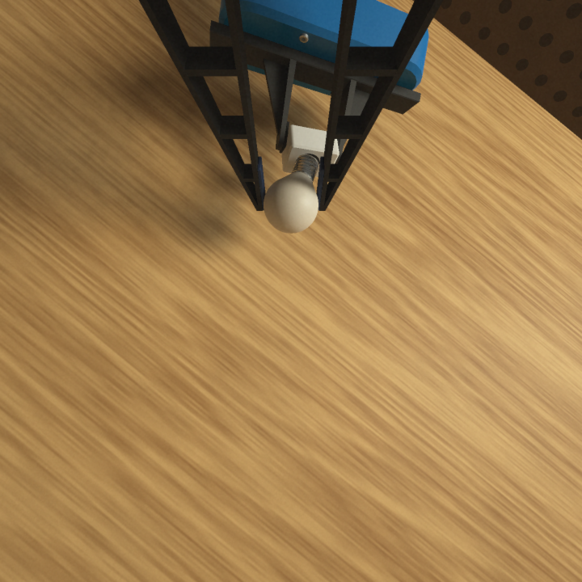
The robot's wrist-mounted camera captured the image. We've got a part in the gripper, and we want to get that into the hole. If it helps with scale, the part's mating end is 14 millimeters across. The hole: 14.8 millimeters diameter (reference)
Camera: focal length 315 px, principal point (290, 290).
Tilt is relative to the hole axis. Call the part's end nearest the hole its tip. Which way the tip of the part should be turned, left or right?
It should be turned to the left.

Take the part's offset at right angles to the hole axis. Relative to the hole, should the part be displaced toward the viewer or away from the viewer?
Away from the viewer

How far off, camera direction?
2.8 mm too close to the camera.

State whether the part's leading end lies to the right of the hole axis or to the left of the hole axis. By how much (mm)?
0.4 mm right

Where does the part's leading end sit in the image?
(308, 162)

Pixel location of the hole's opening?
(307, 163)

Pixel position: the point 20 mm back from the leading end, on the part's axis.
(297, 189)

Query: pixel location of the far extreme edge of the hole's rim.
(308, 172)

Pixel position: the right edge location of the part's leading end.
(319, 164)

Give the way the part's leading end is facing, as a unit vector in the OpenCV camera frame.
[0.32, -0.88, 0.34]

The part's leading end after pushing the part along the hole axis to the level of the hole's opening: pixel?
(307, 159)
